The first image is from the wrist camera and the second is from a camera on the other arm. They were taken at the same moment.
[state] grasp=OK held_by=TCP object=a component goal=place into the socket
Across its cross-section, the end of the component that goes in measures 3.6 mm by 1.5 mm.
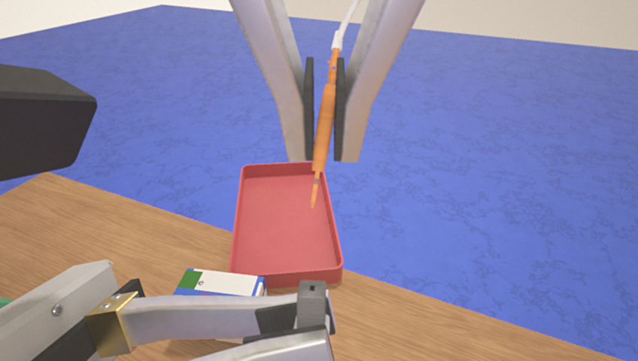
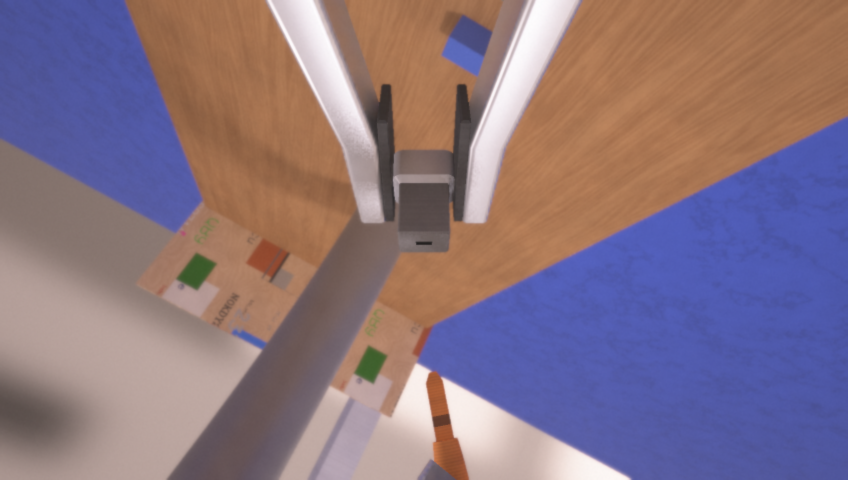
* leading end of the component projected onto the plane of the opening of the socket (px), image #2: (431, 242)
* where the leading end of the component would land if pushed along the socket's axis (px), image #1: (311, 285)
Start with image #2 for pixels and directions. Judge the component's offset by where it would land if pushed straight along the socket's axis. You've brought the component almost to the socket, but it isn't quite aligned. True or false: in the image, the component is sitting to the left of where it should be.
False
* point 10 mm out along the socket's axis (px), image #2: (424, 282)
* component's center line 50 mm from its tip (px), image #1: (334, 64)
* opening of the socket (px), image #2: (424, 243)
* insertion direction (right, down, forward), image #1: [-0.01, 0.98, 0.20]
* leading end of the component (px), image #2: (432, 371)
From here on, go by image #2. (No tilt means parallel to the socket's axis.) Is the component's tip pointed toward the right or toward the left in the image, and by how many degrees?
Toward the left, 11°
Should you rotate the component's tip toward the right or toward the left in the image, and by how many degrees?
Toward the right, 11°
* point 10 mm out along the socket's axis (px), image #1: (312, 262)
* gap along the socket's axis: 30 mm
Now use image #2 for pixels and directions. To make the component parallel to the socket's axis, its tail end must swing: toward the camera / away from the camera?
toward
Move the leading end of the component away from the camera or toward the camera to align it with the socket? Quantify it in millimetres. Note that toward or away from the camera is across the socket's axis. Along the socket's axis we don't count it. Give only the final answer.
0 mm
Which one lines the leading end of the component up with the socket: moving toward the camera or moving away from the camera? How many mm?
0 mm
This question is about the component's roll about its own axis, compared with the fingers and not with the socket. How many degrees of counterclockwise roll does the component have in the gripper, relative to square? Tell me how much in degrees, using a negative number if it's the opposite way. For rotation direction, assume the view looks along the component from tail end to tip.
+1
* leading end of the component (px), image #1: (312, 207)
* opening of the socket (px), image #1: (312, 288)
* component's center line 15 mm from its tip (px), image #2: (447, 452)
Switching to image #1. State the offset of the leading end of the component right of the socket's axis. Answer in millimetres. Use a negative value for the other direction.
0
